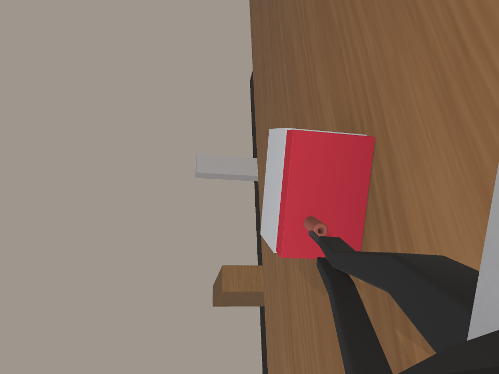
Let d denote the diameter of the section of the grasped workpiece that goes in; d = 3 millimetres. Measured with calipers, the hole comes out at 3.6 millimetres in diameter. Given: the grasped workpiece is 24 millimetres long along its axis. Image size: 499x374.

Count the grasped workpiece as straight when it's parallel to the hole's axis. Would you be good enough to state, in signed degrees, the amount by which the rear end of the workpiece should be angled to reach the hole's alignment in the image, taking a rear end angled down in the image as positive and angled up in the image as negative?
-9°

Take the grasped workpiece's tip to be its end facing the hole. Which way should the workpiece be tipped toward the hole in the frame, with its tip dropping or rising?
dropping

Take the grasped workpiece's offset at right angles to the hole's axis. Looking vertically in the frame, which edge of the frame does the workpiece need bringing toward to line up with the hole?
The bottom edge

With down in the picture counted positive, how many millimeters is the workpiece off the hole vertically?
-1.1 mm

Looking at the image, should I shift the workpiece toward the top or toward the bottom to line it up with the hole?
Shift it toward the bottom of the image.

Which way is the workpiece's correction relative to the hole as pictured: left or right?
Right

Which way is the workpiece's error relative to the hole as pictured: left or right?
Left

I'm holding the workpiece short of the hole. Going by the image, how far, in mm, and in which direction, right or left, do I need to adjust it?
7.7 mm, right
